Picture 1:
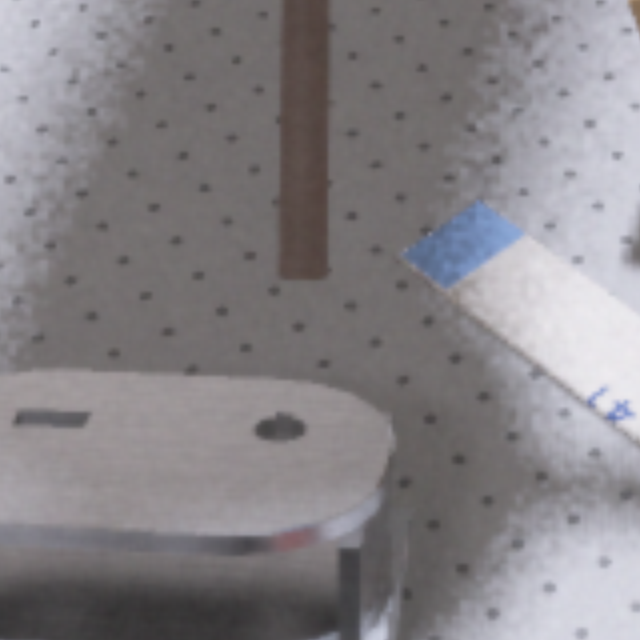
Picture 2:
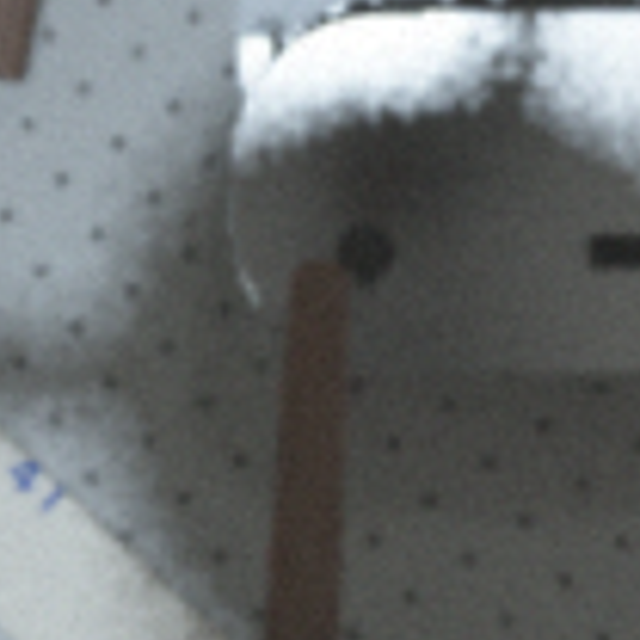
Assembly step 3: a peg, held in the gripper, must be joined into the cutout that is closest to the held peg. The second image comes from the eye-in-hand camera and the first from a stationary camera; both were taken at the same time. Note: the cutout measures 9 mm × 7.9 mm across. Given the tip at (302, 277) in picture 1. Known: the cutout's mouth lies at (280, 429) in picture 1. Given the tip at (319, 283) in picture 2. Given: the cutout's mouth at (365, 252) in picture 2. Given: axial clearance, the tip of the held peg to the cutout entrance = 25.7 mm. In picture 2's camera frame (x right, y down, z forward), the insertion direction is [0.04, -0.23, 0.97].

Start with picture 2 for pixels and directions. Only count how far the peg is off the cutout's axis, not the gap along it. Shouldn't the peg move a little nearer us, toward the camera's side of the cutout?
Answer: No
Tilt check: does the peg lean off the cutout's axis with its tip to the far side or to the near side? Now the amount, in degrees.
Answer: 17.5 degrees to the near side
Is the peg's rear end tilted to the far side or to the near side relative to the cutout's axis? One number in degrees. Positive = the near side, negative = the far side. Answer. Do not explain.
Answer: -17.5
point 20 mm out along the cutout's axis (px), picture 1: (279, 303)
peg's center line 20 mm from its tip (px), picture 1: (304, 137)
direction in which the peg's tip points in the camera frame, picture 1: [0.00, 1.00, -0.09]
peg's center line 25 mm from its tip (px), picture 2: (312, 420)
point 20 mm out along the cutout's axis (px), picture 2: (356, 297)
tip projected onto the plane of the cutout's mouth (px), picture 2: (334, 228)
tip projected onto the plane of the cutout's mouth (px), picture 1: (303, 440)
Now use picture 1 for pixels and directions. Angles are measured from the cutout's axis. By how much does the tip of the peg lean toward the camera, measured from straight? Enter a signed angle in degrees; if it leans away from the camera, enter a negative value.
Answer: 18.5°
